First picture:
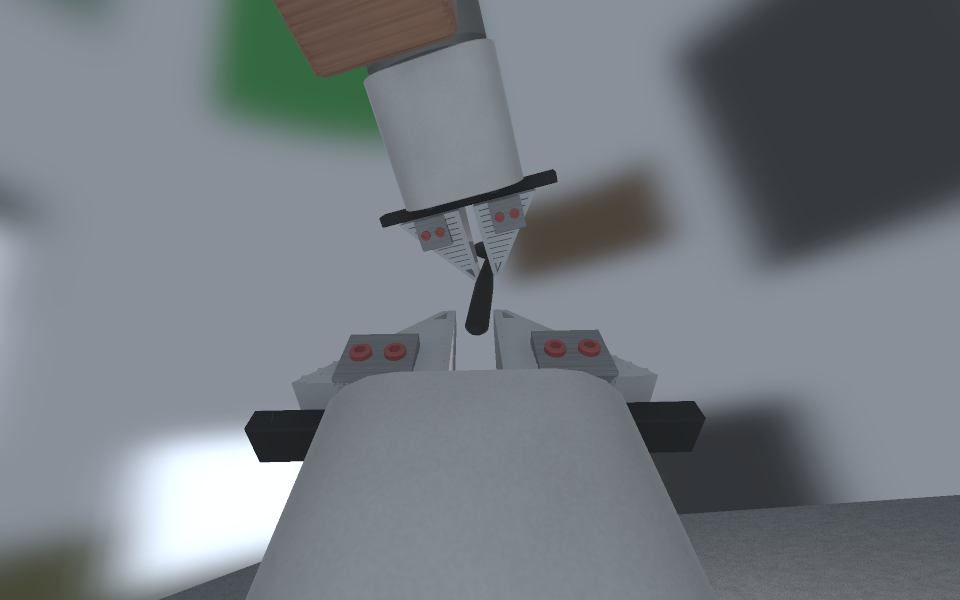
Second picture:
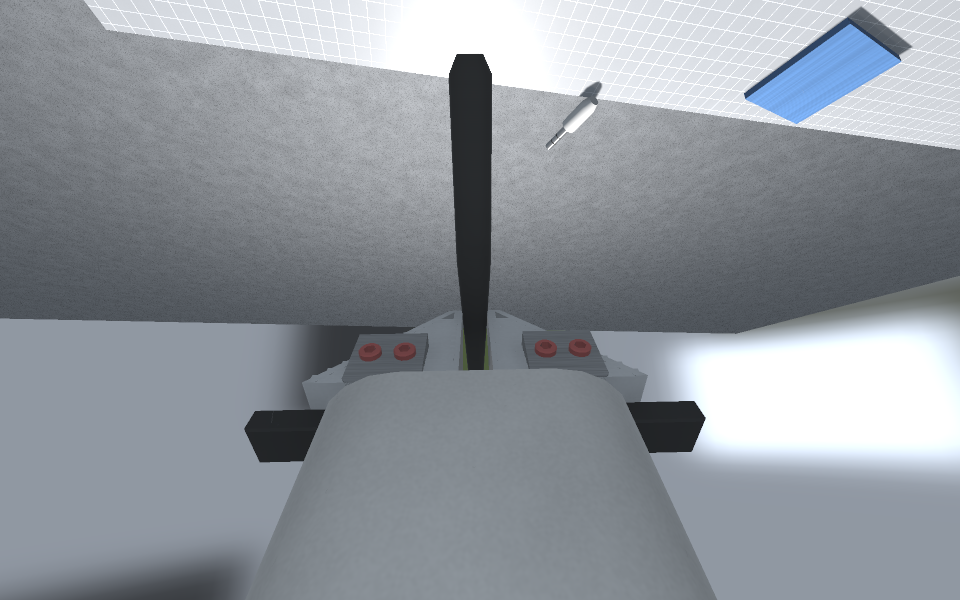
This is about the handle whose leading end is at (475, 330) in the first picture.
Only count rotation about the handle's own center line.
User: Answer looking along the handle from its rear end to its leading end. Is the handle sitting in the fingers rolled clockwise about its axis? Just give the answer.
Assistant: no
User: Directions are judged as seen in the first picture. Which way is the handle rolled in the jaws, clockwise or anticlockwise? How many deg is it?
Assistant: 18° clockwise
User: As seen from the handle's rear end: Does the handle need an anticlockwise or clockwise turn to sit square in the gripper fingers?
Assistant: clockwise
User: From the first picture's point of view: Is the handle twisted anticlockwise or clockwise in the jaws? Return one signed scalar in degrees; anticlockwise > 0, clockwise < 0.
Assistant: -18
